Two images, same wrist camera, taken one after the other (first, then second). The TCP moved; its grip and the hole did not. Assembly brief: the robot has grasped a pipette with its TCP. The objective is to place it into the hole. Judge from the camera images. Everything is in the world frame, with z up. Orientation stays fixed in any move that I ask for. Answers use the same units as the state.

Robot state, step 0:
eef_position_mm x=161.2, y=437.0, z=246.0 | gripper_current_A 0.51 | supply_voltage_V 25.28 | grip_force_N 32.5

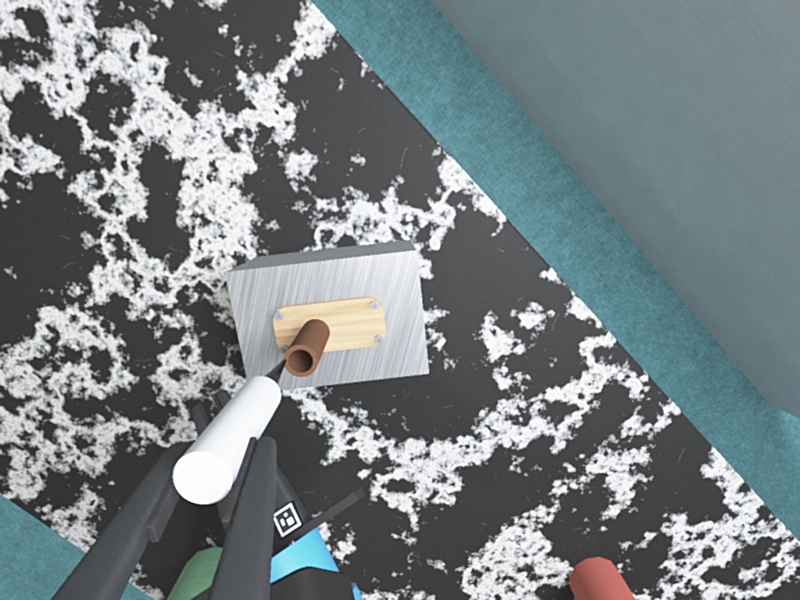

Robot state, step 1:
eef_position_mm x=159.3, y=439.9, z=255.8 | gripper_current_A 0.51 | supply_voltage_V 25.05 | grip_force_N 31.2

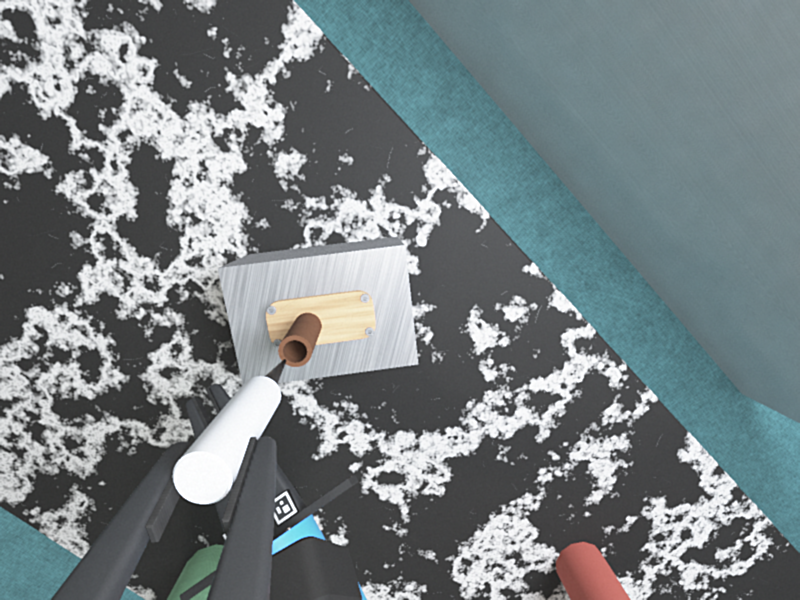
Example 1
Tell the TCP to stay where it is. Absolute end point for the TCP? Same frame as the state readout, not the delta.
x=159.3, y=439.9, z=255.8
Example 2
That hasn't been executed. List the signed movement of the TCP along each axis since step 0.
x=-1.9, y=2.9, z=9.8
